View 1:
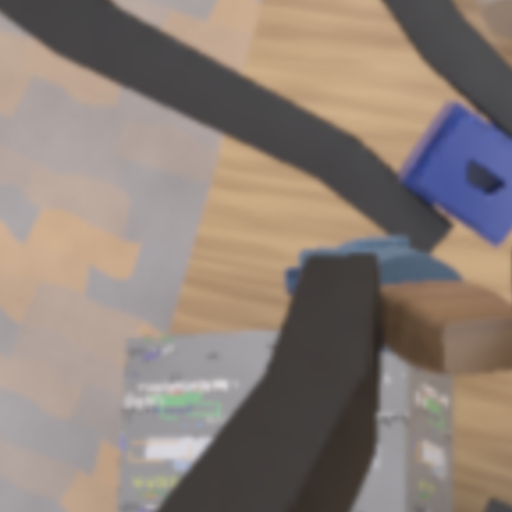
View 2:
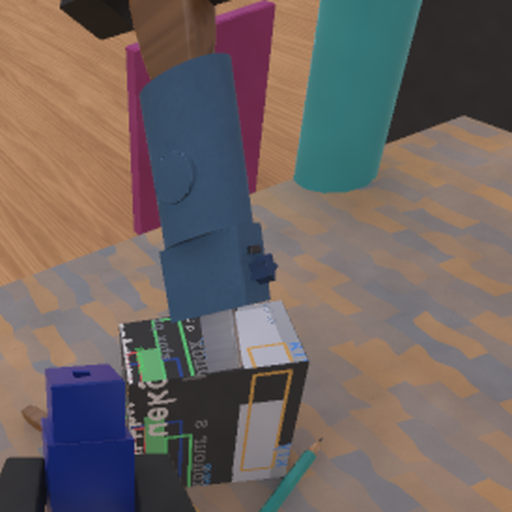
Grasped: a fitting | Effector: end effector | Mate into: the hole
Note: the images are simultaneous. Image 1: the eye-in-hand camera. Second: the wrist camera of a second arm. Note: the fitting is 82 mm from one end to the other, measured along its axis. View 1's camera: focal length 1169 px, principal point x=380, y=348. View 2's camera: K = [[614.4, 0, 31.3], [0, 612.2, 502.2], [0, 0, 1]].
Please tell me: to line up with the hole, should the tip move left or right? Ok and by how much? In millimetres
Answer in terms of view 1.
25 mm right
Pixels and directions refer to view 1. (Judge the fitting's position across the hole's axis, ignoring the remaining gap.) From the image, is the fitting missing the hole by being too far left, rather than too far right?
Yes
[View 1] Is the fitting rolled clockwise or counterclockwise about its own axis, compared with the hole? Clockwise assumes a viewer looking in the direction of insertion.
Counterclockwise
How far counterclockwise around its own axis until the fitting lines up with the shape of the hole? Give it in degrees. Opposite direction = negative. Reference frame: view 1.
-37
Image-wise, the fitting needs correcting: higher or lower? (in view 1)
Higher
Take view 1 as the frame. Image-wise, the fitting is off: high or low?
Low
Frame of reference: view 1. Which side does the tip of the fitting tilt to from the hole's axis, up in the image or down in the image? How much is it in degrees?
1° down
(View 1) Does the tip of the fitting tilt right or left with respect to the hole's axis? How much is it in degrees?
13° left
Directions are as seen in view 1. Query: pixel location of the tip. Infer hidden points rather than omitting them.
x=337, y=265
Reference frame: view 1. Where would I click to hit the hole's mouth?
x=483, y=179
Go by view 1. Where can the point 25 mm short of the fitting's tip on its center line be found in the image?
x=369, y=282
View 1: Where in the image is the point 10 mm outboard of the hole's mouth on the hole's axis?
x=488, y=183
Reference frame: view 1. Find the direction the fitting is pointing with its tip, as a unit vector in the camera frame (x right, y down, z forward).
[-0.23, -0.17, 0.96]
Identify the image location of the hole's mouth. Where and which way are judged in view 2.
x=82, y=373
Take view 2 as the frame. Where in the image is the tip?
x=227, y=369
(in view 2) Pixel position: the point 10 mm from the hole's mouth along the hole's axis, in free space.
x=80, y=324
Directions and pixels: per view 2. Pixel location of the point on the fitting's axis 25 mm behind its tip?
x=206, y=231
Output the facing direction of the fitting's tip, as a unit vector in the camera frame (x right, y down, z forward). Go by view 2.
[0.22, 0.95, 0.22]
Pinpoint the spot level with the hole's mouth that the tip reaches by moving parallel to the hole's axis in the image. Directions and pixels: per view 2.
x=227, y=375
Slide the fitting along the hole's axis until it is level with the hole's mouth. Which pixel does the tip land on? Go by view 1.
x=337, y=264
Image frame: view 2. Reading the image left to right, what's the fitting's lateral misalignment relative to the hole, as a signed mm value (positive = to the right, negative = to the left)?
+28 mm
